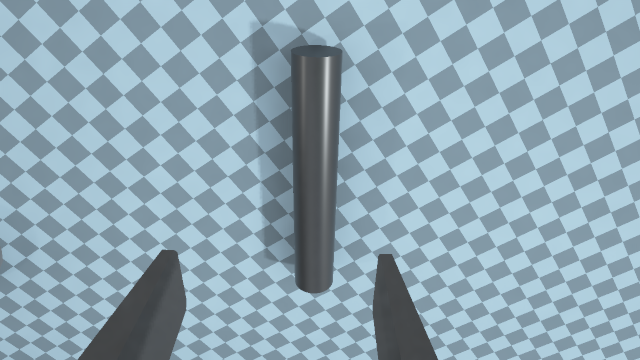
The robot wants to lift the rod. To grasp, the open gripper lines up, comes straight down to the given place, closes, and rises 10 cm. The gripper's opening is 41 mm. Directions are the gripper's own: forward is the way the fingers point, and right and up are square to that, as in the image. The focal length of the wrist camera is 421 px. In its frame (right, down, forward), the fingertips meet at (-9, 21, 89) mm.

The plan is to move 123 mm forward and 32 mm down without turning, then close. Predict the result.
It's held firmly, and lifts cleanly.
